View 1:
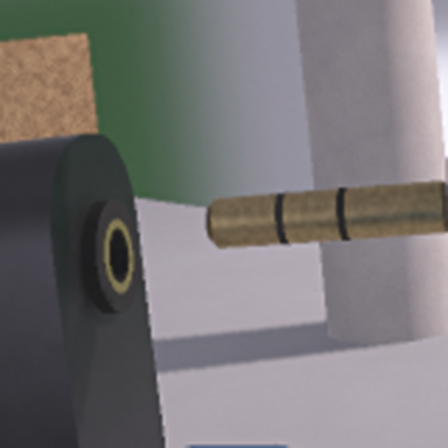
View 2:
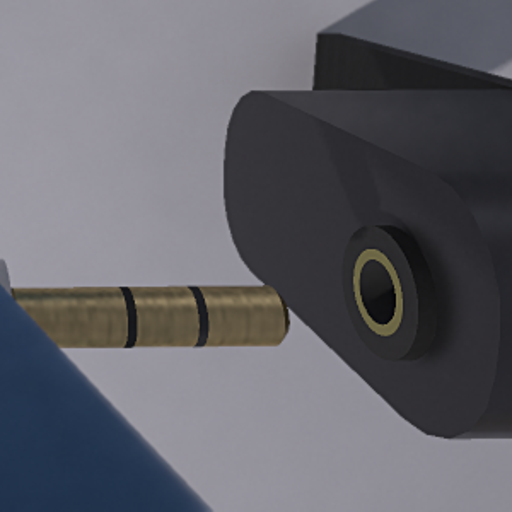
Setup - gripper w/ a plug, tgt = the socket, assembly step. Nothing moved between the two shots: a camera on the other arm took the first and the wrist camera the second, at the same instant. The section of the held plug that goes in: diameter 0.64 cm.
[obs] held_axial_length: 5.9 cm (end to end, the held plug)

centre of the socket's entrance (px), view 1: (118, 255)
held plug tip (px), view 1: (211, 223)
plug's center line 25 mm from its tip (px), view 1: (410, 209)
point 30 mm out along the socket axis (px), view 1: (351, 240)
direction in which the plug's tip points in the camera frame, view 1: [-0.96, 0.07, 0.27]
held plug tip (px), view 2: (279, 315)
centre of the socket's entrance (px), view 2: (377, 291)
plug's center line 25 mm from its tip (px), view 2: (50, 317)
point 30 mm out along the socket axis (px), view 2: (110, 294)
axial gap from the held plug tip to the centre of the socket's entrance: 12.3 mm
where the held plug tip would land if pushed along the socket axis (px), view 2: (392, 314)
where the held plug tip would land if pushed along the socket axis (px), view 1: (119, 230)
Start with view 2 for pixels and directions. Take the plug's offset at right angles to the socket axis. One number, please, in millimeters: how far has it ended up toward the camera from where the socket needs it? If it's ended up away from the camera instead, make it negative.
+2.3 mm
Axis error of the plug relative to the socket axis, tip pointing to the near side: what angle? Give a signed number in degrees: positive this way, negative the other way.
0
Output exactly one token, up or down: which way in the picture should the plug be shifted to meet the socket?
up
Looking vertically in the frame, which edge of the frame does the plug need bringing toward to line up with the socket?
The top edge
